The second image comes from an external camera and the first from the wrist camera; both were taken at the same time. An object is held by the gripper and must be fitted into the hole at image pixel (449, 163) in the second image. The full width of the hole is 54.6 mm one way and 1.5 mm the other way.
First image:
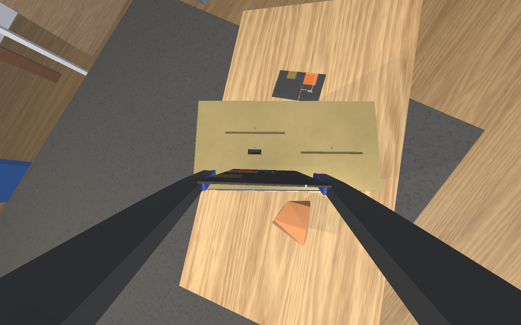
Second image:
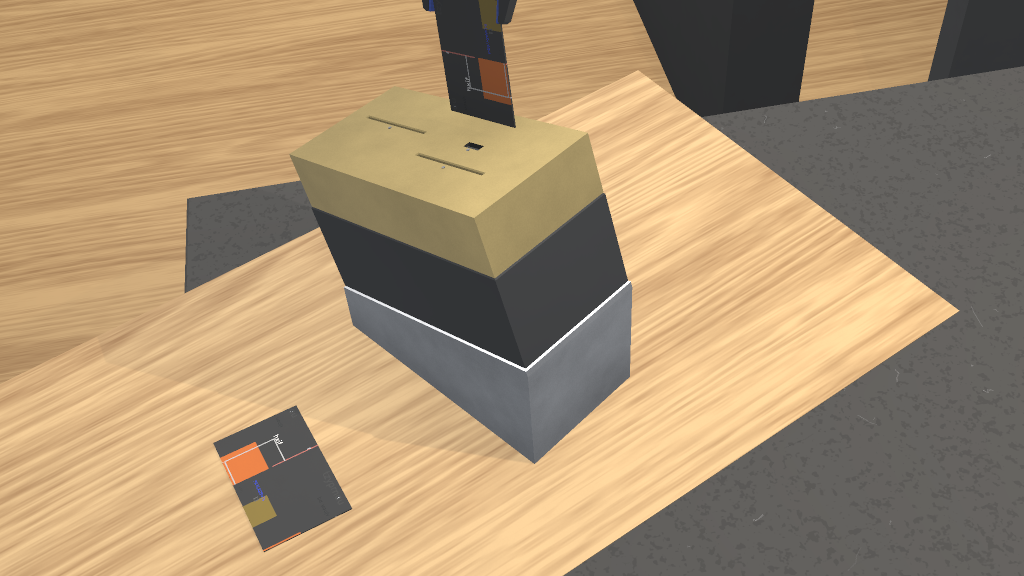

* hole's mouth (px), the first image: [254, 132]
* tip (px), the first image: [264, 170]
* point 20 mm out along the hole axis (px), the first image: [253, 124]
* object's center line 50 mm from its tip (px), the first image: [264, 175]
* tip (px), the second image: [482, 118]
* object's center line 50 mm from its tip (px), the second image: [469, 29]
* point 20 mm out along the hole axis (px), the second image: [437, 130]
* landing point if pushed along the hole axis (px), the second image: [485, 127]
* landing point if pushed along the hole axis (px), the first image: [264, 171]

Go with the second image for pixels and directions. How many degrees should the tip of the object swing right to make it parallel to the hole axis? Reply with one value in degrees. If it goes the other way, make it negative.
+9

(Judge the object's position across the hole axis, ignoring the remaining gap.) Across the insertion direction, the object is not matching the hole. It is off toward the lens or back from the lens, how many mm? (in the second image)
Back from the lens, 27.3 mm.

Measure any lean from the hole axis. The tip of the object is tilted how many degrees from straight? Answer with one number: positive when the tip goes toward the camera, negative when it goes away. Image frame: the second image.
+6°

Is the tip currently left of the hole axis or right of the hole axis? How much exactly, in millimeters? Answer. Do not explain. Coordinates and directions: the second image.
right, 24.7 mm

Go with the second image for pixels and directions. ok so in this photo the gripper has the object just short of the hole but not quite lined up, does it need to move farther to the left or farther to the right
farther to the left

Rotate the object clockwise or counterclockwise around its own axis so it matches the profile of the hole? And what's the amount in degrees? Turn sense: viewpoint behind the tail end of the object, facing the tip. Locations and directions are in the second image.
counterclockwise, 1°

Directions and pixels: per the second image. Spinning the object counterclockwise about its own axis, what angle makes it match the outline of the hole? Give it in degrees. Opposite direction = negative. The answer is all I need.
+1
